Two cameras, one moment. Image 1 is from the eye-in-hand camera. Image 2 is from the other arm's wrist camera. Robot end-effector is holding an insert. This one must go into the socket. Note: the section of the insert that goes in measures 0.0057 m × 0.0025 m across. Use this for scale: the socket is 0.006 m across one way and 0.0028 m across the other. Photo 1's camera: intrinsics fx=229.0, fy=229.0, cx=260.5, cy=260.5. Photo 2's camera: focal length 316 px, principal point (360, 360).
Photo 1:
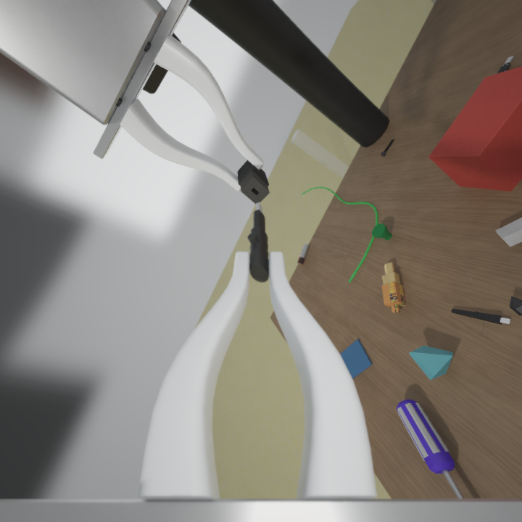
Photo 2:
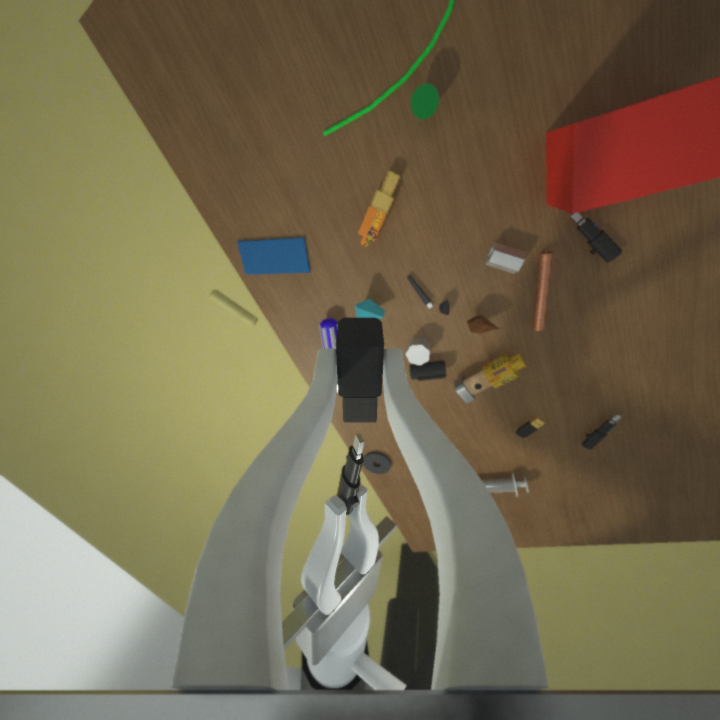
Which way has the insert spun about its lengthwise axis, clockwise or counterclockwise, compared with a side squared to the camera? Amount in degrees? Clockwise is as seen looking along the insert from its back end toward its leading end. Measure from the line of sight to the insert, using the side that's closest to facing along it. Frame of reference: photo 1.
Unclear from this view: probably between 8 degrees counterclockwise and 41 degrees counterclockwise. I'd look again from closer, or from another side.
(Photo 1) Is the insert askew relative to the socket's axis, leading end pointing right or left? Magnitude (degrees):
right, 7 degrees
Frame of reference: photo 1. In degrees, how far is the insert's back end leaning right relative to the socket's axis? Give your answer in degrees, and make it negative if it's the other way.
-7
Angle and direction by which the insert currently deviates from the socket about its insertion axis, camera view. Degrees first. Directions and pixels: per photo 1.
24° clockwise
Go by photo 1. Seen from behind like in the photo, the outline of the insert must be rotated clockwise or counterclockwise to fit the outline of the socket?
counterclockwise
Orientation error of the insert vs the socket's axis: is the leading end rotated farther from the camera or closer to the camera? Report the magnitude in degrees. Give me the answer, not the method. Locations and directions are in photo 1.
closer, 6 degrees
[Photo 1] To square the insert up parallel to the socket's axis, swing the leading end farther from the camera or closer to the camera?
farther
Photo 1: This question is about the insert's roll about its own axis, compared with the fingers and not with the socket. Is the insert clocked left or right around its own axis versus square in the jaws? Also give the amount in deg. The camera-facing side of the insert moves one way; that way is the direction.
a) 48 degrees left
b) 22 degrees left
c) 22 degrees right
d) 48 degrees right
b
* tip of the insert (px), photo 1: (259, 205)
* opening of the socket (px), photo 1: (255, 191)
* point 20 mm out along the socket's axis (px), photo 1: (257, 204)
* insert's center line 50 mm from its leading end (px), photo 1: (259, 260)
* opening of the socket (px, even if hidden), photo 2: (360, 408)
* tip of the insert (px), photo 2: (359, 437)
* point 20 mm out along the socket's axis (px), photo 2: (360, 438)
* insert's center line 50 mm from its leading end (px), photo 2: (346, 494)
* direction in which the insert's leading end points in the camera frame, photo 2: [0.15, -0.80, -0.58]
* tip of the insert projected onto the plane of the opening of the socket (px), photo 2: (359, 406)
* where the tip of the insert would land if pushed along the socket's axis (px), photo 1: (256, 192)
